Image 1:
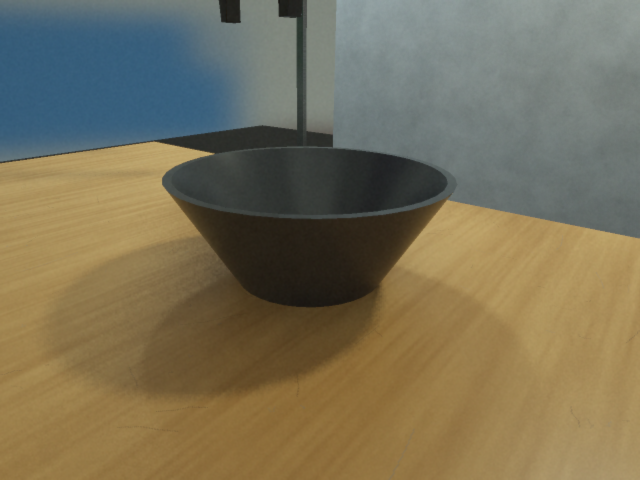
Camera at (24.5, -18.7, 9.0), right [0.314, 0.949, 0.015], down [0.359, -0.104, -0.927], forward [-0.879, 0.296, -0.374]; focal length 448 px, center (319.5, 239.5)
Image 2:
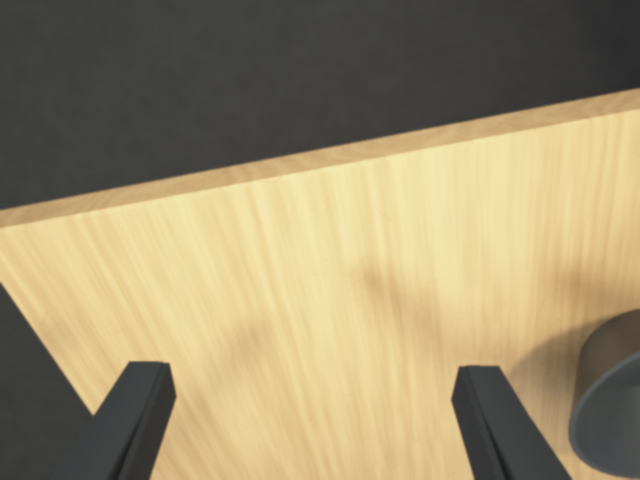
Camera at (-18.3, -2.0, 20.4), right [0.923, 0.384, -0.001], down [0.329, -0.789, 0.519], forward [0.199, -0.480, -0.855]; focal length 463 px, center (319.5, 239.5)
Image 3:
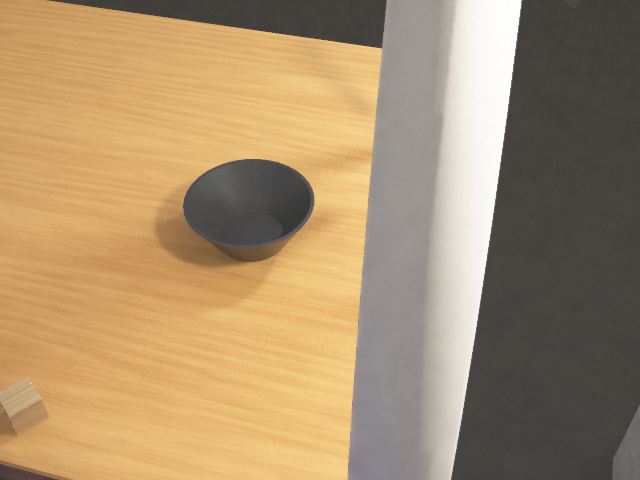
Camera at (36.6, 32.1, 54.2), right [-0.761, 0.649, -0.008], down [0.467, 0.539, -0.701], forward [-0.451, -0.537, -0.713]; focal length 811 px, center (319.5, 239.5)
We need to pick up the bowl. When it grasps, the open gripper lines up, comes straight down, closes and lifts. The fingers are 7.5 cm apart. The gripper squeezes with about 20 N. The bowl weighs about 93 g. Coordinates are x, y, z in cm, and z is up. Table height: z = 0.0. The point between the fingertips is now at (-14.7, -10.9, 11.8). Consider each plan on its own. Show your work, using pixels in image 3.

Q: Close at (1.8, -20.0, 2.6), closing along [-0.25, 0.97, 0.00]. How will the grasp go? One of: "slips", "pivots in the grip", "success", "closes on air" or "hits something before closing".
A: Open fingertips: (221, 144) and (281, 171)
Their height above the table: 2.6 cm
Way in: clear.
Between the pads: nothing. They close 0.4 cm to the side of it.
Answer: closes on air

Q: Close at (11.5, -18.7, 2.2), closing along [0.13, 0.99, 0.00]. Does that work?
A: Open fingertips: (159, 189) and (194, 235)
Their height above the table: 2.2 cm
Way in: a finger hits the bowl at (185, 218).
Answer: No
